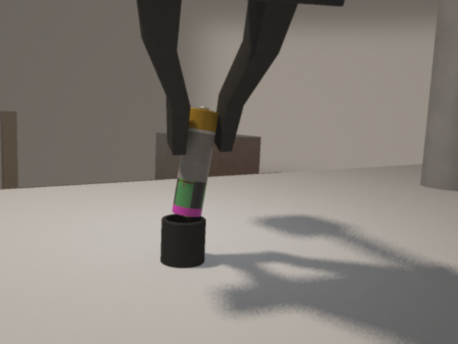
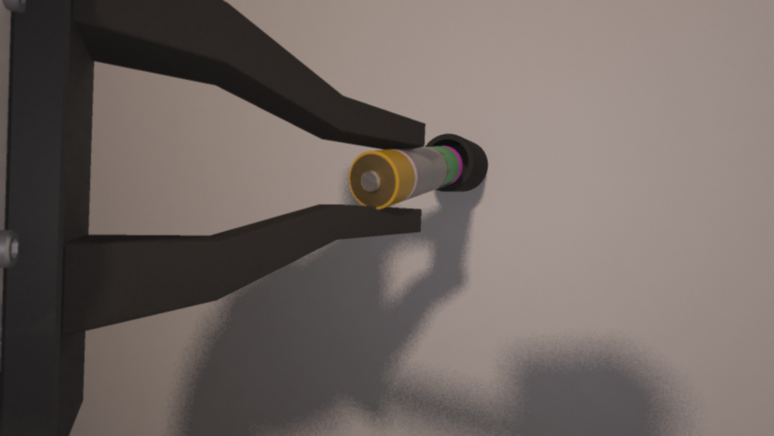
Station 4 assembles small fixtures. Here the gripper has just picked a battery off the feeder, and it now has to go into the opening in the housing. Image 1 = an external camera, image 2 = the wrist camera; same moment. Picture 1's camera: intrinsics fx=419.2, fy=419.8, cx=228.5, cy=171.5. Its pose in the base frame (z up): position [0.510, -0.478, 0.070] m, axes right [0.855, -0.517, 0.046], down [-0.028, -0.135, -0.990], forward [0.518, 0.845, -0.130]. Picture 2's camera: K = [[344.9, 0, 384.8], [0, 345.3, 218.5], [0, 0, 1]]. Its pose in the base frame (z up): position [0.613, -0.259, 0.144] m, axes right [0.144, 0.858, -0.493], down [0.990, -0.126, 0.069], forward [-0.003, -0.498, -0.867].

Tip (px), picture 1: [186, 213]
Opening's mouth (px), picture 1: [183, 218]
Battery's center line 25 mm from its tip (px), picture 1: [195, 162]
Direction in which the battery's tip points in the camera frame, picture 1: [-0.17, 0.98, 0.08]
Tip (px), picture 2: [443, 165]
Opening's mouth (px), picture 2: [445, 162]
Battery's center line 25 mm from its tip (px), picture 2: [415, 171]
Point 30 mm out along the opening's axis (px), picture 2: [410, 155]
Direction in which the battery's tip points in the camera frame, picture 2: [0.49, -0.20, 0.85]
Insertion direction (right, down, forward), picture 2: [0.49, -0.07, 0.87]
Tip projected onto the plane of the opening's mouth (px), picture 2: [445, 166]
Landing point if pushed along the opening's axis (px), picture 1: [186, 218]
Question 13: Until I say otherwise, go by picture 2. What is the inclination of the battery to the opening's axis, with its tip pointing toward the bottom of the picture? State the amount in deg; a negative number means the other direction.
-8
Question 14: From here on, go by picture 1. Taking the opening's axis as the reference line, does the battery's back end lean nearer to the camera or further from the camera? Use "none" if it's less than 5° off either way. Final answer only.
none
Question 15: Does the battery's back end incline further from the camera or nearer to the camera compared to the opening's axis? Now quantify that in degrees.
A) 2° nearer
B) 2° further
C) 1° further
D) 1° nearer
B
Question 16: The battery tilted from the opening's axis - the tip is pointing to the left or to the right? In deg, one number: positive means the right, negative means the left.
-7
